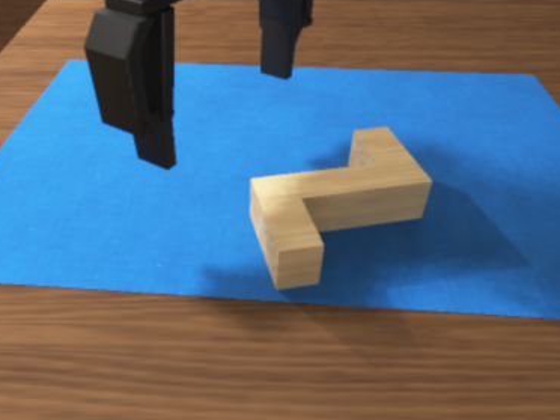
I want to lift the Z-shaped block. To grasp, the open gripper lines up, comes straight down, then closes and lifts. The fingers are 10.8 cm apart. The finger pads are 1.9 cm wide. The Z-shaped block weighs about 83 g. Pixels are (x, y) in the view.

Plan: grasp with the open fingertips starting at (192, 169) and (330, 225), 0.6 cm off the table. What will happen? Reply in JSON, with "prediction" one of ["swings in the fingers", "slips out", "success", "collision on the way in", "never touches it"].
{"prediction": "collision on the way in"}
